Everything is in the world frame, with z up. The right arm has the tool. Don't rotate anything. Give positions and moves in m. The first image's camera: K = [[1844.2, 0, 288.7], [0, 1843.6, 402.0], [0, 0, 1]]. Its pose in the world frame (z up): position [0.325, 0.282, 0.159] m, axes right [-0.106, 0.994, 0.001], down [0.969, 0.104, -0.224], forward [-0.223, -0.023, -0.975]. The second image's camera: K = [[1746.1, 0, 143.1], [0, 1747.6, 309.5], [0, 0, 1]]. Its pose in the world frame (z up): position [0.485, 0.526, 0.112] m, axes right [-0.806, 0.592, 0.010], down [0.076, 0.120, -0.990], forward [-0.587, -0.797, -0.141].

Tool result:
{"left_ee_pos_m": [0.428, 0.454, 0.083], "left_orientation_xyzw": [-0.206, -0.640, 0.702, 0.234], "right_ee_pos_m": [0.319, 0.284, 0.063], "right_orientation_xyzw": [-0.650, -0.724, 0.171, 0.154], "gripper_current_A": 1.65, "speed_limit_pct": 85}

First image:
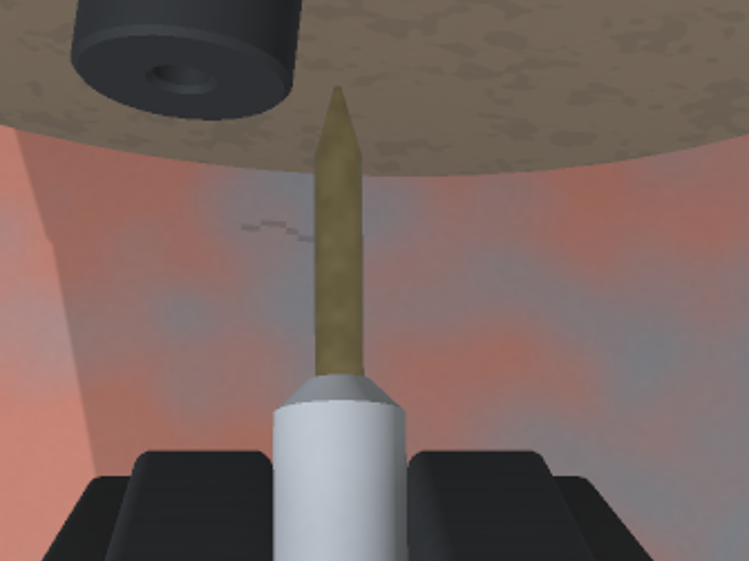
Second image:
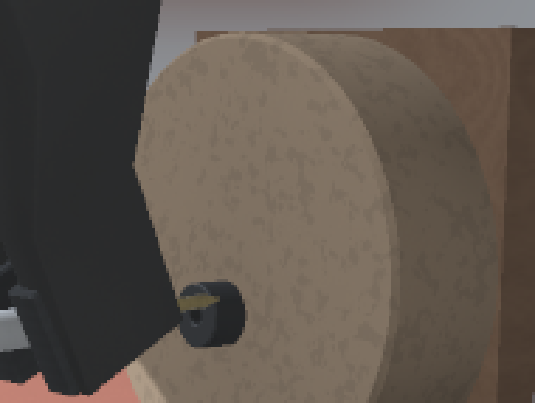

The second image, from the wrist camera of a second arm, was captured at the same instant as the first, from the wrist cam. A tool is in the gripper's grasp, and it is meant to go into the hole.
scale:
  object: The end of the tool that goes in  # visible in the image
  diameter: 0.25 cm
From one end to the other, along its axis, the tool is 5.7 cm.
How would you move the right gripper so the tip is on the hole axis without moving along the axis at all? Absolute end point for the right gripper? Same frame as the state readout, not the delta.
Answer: [0.319, 0.275, 0.059]

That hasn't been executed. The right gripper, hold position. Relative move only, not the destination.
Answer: [0.000, 0.000, 0.000]
